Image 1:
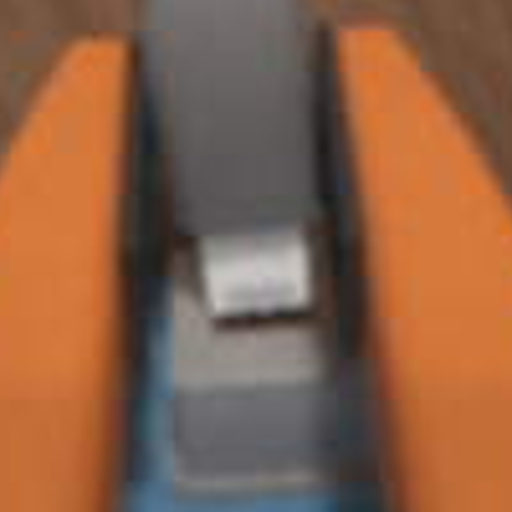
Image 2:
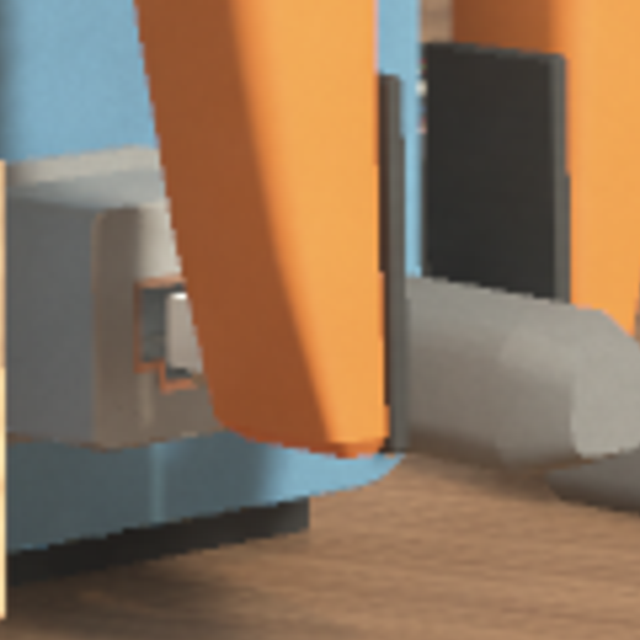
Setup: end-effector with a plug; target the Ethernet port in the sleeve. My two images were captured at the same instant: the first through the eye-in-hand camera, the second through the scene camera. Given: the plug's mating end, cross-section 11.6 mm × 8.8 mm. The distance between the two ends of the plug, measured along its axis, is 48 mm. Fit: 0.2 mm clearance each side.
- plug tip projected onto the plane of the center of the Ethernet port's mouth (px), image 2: (191, 319)
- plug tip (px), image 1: (260, 291)
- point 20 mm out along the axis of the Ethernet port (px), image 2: (340, 348)
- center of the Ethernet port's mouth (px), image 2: (186, 318)
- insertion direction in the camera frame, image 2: [-0.59, -0.04, 0.81]
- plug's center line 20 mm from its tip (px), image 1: (241, 159)
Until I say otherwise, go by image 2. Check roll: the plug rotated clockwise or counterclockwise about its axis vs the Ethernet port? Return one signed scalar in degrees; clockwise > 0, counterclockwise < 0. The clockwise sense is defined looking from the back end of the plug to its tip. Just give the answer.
0.0
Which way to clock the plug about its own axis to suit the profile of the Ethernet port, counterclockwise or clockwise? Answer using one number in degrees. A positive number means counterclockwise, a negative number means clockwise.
0.0
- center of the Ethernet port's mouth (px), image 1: (267, 305)
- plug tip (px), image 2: (208, 322)
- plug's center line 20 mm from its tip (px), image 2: (369, 354)
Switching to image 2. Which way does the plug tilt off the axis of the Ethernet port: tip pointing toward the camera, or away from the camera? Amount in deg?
2.7° toward
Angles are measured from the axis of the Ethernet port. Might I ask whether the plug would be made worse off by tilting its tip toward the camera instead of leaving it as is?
Yes
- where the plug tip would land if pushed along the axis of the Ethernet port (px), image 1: (261, 304)
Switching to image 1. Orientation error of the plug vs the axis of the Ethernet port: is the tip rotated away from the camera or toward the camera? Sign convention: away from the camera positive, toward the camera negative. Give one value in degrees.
-1.1
